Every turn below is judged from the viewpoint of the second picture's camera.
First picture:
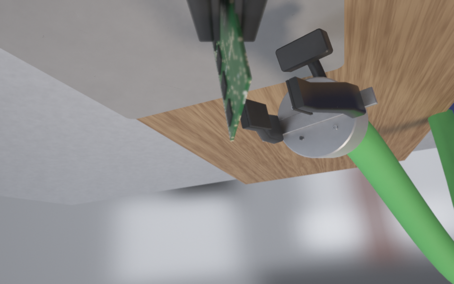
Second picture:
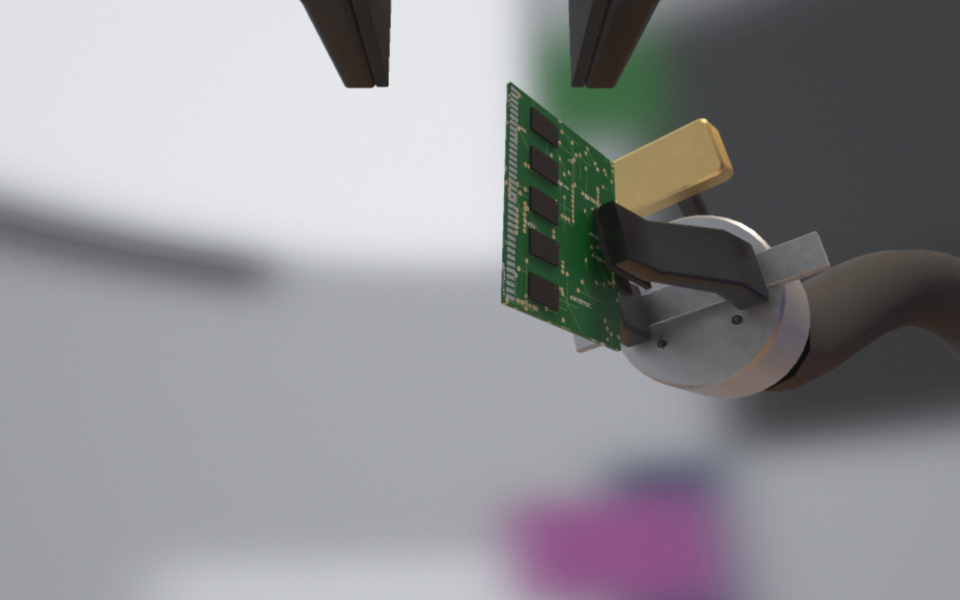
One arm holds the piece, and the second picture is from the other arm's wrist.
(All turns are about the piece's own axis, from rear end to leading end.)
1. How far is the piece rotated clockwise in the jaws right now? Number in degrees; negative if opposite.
10

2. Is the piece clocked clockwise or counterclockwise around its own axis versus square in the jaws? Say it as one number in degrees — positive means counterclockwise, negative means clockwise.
-10
